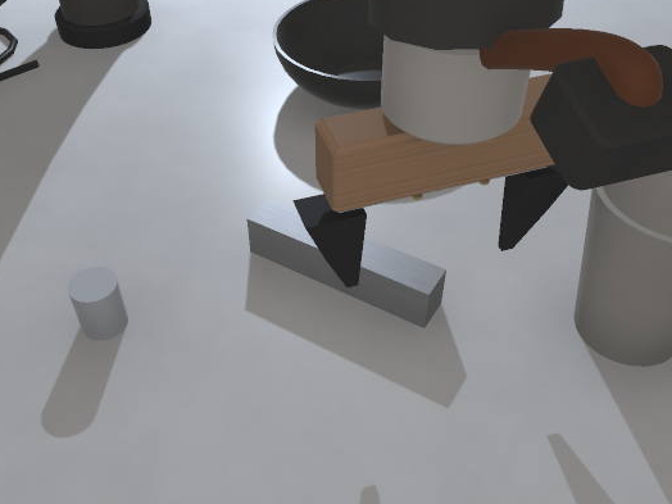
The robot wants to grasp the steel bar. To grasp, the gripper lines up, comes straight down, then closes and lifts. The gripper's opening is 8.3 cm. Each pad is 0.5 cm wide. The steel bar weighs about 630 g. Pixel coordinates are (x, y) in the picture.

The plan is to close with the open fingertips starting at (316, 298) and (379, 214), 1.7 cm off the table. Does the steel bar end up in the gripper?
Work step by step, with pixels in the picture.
Way in: clear.
The fingers overlap it by 1.2 cm from their tips.
Width at the pads: 2.3 cm
Once gripped, the pads press on it head-on.
Weight: about 630 g
Center of mass: (341, 260), 0.3 cm horizontally from the middle of where it's gripped
The pads can hold that.
Answer: Yes
